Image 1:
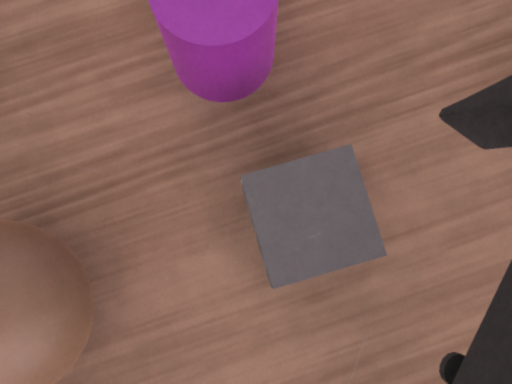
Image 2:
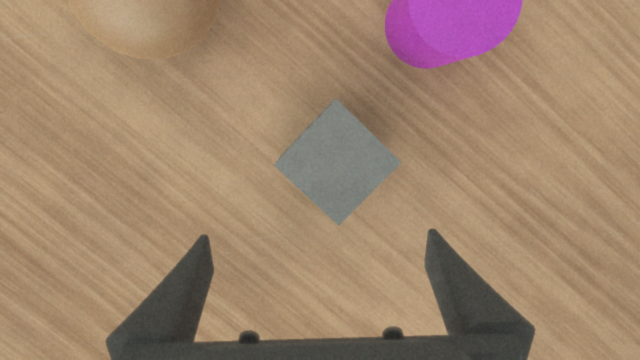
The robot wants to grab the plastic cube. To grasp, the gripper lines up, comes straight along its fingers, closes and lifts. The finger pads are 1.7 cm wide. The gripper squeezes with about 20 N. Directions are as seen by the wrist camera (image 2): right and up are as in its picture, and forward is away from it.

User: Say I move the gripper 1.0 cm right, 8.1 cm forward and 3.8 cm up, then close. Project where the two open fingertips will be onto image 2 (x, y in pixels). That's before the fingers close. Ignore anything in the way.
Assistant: [268, 154] and [410, 150]

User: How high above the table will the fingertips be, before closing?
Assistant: 3.0 cm

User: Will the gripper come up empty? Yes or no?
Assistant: No
